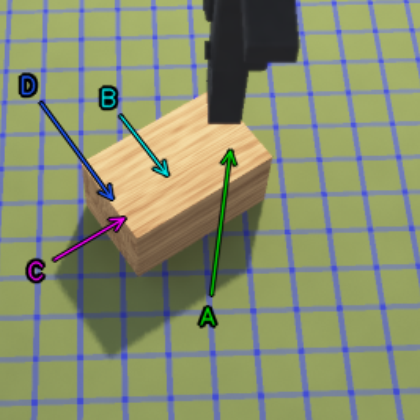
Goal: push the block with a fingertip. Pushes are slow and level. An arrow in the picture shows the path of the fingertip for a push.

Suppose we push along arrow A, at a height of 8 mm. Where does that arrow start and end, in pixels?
From (211, 294) to (230, 151)

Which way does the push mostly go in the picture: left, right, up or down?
up

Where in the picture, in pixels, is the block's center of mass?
(176, 181)

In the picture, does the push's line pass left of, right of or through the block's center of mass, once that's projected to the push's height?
Right of it

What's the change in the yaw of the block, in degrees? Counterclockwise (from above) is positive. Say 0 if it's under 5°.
37
